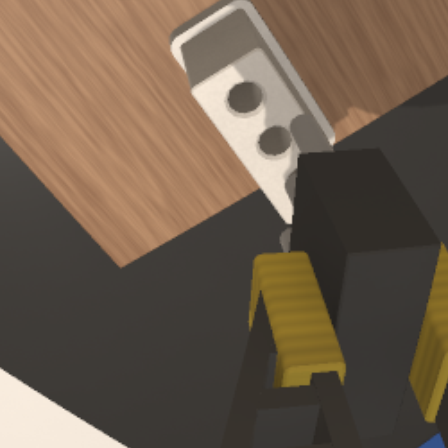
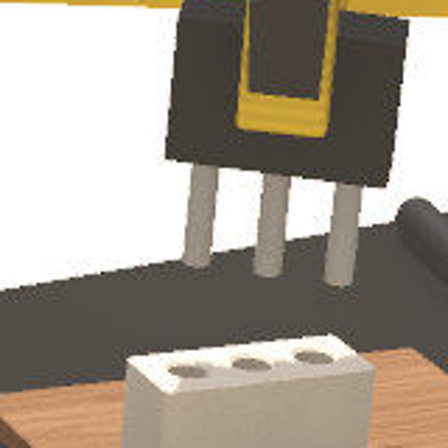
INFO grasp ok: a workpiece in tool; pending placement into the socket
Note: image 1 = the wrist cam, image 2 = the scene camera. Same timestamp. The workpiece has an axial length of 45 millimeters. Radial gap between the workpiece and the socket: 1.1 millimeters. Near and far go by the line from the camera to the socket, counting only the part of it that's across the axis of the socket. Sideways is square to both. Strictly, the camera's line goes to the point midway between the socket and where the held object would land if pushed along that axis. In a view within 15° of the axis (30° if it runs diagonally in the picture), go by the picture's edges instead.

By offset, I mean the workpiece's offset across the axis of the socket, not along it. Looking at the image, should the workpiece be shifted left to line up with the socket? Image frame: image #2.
Yes

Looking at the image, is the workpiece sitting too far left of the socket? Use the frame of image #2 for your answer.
No

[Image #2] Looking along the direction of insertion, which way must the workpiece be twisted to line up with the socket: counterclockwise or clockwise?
counterclockwise

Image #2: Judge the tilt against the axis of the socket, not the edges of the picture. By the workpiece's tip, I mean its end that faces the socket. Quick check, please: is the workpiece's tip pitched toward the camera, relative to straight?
No

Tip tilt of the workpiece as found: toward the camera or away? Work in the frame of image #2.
As found, the tip is tilted 1.9° away from the camera.

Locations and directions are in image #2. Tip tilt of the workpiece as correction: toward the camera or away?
As correction, the tip should be tilted 1.9° toward the camera.

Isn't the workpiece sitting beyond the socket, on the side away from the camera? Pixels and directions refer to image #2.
No

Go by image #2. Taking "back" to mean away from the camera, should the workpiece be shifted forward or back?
back

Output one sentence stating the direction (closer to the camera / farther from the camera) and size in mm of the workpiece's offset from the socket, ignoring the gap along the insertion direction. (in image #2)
The workpiece is 1 mm closer to the camera.
